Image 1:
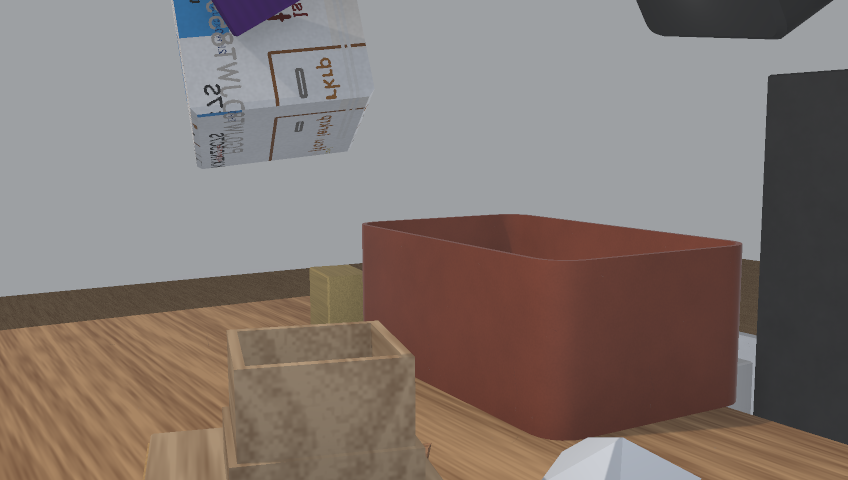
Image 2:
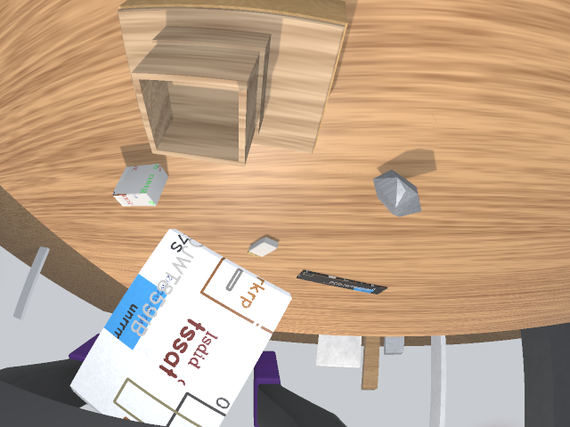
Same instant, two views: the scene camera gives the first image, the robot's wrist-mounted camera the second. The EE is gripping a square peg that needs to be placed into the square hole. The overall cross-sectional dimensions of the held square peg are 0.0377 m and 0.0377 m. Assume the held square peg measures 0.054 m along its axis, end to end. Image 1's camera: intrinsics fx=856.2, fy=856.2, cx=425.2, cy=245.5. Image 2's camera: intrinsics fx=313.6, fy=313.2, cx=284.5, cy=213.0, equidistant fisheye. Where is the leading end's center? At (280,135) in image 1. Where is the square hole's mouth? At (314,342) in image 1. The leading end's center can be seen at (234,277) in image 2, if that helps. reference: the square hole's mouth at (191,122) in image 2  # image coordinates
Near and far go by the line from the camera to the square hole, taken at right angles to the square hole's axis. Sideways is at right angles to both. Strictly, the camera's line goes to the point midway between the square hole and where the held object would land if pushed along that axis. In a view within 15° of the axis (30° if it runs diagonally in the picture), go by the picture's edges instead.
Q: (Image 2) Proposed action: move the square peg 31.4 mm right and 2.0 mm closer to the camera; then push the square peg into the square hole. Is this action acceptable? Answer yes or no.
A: No. That move goes the wrong way. Swing the square peg's back end 17° right and 12° closer to the camera, pivoting on its leading end. Move the square peg 31.4 mm left and 2.0 mm closer to the camera. Then push it straight in.
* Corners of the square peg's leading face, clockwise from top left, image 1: (197,114), (369,96), (347,151), (202,169)
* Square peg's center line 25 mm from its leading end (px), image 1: (262,32)
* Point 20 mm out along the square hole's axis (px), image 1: (312,268)
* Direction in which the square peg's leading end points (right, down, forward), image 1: [0.20, 0.96, -0.18]
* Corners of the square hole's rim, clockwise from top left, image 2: (138,79), (239,87), (238,161), (156,150)
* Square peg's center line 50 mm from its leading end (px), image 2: (153,411)
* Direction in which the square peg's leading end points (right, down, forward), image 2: [0.46, -0.77, 0.43]
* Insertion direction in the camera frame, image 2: [0.13, -0.83, 0.55]
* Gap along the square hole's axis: 55.2 mm
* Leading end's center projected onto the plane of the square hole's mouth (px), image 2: (262,151)
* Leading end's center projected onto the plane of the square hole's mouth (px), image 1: (286,374)
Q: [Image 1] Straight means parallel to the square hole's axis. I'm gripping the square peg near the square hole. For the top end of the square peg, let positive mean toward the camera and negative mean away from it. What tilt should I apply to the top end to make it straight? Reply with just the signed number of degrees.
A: 19
